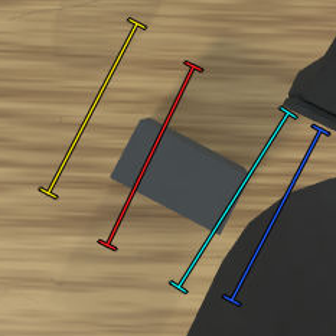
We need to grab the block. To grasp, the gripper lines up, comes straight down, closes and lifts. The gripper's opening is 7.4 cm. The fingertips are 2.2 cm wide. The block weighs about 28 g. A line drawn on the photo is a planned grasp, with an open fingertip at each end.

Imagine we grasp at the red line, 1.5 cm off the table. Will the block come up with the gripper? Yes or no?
Yes
